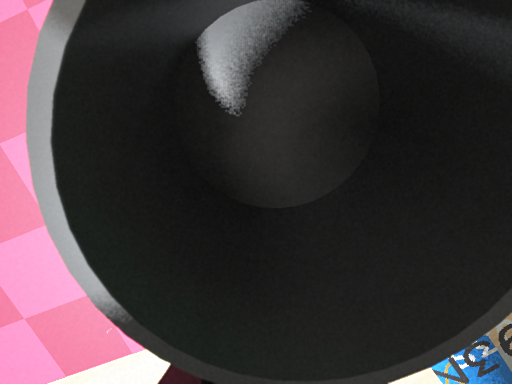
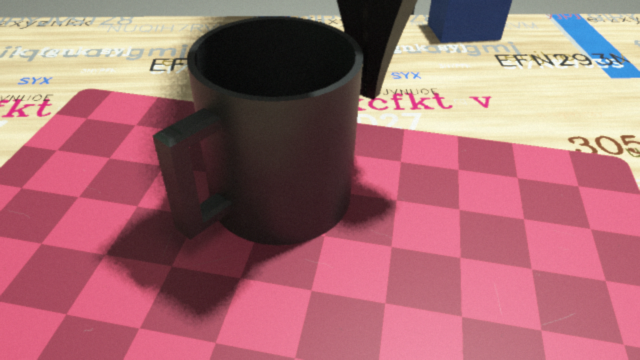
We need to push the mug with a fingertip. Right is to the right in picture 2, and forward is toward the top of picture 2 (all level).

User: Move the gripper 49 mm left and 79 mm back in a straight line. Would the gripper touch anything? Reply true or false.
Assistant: true
